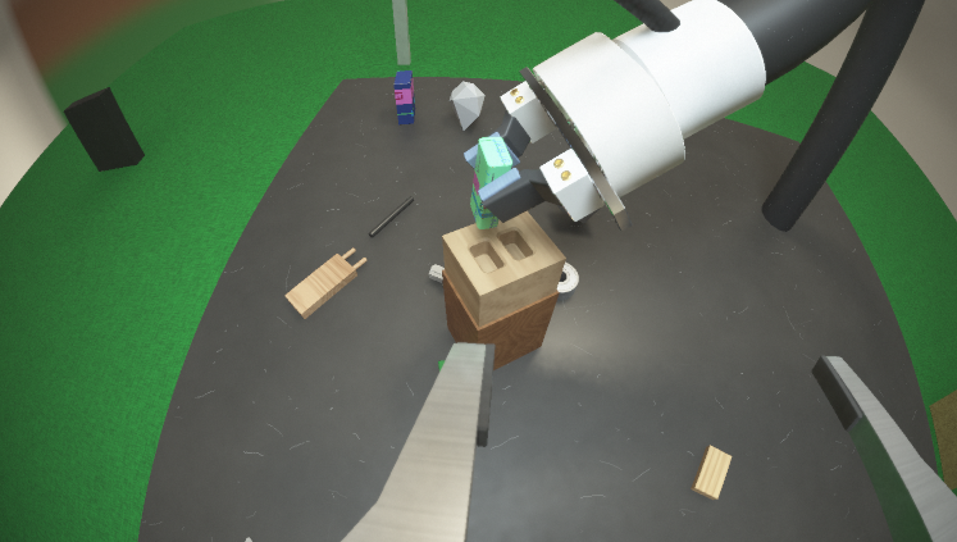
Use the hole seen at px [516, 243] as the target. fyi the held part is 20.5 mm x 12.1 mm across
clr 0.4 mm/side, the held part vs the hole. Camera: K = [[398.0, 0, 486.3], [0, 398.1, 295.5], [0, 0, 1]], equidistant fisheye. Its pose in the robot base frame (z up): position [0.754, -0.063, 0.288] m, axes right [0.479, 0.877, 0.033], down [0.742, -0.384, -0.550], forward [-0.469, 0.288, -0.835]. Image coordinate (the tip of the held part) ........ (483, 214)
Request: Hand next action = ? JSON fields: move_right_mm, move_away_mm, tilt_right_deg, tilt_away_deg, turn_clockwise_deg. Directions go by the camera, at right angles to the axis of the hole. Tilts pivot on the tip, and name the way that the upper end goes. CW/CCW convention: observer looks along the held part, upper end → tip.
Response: {"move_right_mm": 20.0, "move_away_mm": -8.6, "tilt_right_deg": -5, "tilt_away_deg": 7, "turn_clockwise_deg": -13}
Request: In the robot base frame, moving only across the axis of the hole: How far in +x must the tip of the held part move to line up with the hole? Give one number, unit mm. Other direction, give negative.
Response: +18.2
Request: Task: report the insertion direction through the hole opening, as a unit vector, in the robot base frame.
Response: [0.00, 0.00, -1.00]
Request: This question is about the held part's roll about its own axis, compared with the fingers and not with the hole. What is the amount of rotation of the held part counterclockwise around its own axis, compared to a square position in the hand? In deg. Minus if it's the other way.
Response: -1
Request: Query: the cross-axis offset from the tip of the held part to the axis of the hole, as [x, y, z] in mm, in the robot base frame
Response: [18.2, 11.9, 0.0]
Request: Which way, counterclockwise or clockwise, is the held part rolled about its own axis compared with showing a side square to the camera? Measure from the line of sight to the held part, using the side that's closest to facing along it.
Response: Counterclockwise
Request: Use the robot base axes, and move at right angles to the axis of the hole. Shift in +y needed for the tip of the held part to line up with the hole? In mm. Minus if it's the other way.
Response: +11.9
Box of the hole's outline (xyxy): [497, 227, 535, 259]
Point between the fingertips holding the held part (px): (483, 186)
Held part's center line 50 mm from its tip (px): (495, 151)
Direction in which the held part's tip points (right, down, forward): [-0.12, 0.44, 0.89]
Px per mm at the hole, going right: 1.7
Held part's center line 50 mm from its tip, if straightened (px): (486, 143)
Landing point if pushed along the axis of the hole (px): (483, 229)
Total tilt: 8°
